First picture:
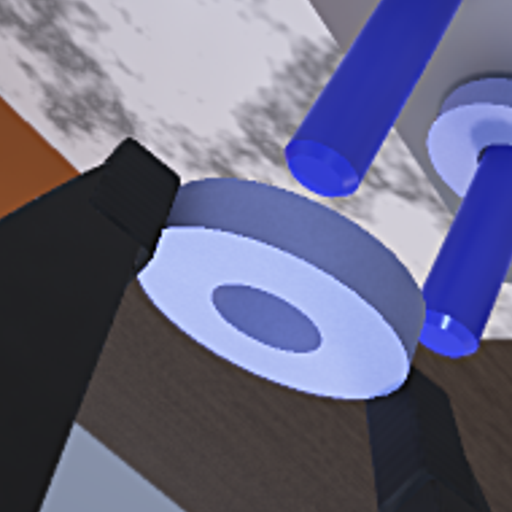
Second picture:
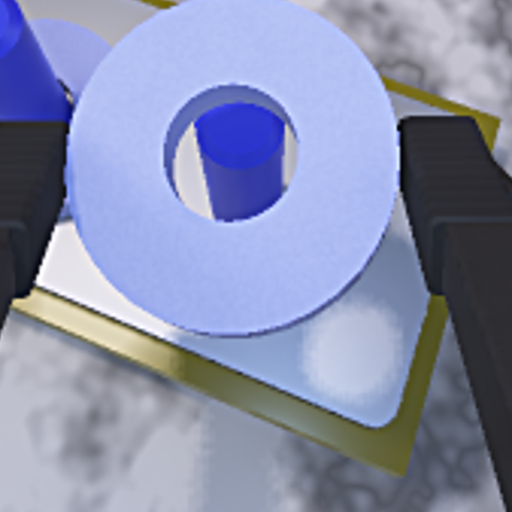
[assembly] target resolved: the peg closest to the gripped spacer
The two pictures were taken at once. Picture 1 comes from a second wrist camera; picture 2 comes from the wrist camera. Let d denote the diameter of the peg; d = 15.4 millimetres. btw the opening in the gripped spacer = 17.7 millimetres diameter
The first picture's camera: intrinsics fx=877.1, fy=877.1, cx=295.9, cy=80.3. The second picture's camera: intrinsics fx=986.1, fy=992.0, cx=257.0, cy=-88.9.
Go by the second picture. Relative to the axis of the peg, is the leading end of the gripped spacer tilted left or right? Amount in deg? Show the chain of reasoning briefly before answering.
Leading end at [237, 165]
10 mm back along its center line: [229, 149]
If it were straight, that would be at [235, 144]
The difference has a component of 5.9 px left
At about 7.75 px/mm, that's 5.9 / 7.75 = 0.8 mm
Its rear end leans asin(0.8 / 10) = 5° that way, so its leading end points right
So: 5° right

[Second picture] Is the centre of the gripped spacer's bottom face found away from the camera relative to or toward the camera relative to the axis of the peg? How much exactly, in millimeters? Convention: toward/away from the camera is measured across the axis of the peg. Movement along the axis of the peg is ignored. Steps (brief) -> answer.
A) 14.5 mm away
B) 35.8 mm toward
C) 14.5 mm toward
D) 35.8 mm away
The second picture: leading end at [237, 165], peg at [239, 120]
The first picture: leading end at [288, 269], peg at [316, 176]
Let g be the gap along the axis, d the offset away from the second picture's camera, and s the offset to the right in the second picture
s ≈ -1.0 mm
In the second picture it looks -6.1 mm out along the axis: 0.31 g + 0.95 d + 0.01 s = -6.1
In the first picture it looks 14.2 mm out along the axis: 0.86 g + 0.5 d - 0.1 s = 14.2
Solving: g = 24.8 mm, d = -14.5 mm
So: C

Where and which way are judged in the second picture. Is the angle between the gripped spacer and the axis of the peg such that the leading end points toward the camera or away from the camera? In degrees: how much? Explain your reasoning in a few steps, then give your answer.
If it were straight, the gripped spacer would be seen about 16° from end-on
It's seen about 13° from end-on
Its rear end leans 16 - 13 = 3° toward the camera, so its leading end points away from the camera
So: 3° away
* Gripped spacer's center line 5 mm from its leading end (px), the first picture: [276, 296]
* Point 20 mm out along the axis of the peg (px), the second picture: [236, 77]
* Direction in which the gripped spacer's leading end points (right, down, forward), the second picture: [0.08, 0.44, 0.89]
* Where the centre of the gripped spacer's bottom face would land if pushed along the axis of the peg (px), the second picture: [241, 209]
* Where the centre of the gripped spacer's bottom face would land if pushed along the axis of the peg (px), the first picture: [356, 151]

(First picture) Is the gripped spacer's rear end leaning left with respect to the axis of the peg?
No

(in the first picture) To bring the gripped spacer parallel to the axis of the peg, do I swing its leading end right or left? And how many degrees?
5° right
